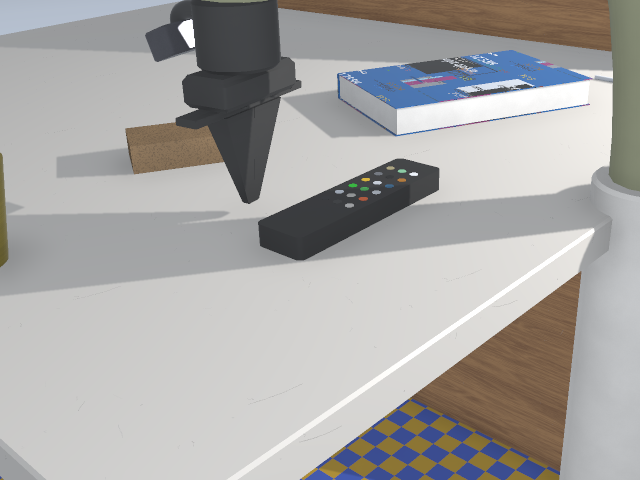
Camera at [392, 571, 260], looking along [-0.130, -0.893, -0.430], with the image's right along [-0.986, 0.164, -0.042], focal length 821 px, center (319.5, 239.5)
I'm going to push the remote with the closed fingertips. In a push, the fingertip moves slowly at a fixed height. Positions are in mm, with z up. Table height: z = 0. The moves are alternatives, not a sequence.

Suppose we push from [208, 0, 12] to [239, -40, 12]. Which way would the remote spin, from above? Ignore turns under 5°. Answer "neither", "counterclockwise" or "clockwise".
counterclockwise

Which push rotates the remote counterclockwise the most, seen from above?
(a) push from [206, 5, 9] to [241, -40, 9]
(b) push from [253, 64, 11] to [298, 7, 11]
(a)

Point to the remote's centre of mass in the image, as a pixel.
[354, 204]

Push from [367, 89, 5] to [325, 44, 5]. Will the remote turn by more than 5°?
No.

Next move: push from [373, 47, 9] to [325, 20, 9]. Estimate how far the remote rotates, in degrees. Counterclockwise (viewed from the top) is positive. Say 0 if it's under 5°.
0

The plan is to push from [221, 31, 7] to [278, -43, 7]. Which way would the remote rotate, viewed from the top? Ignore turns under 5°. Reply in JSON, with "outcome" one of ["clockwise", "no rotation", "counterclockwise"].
{"outcome": "counterclockwise"}

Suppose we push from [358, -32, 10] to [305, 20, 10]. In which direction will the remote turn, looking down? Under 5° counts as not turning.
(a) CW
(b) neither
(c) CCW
c

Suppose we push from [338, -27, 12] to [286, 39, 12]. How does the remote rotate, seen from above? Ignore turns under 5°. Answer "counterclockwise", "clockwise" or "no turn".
counterclockwise

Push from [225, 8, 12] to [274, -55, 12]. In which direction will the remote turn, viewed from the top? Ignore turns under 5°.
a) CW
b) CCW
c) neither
b
